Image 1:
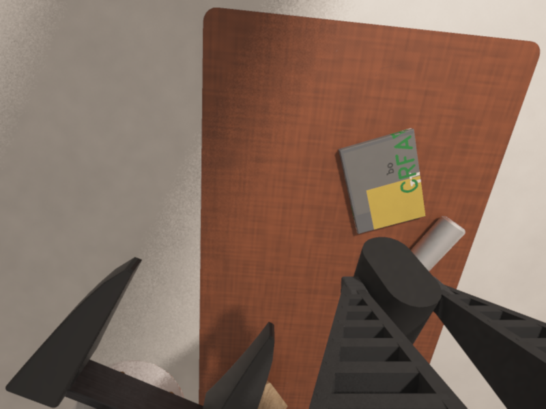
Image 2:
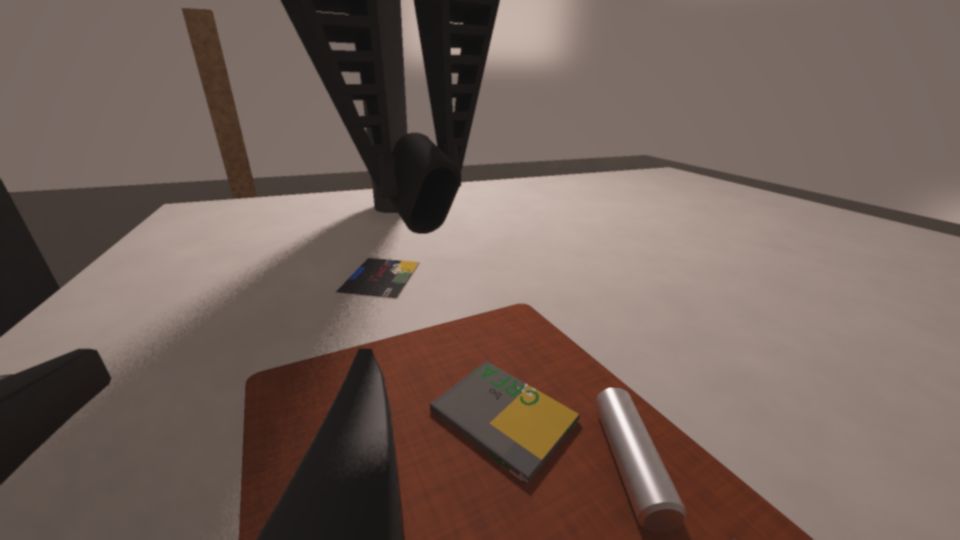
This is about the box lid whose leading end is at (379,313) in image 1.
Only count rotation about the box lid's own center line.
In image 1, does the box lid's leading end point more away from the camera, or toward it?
Away

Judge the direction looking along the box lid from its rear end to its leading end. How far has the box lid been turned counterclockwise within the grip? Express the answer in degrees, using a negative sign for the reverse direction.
16

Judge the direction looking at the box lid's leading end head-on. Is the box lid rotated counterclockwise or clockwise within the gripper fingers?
Clockwise

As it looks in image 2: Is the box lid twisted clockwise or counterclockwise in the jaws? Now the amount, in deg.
16° clockwise

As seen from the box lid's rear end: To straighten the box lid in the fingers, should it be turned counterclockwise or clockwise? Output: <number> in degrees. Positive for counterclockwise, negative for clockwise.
-16
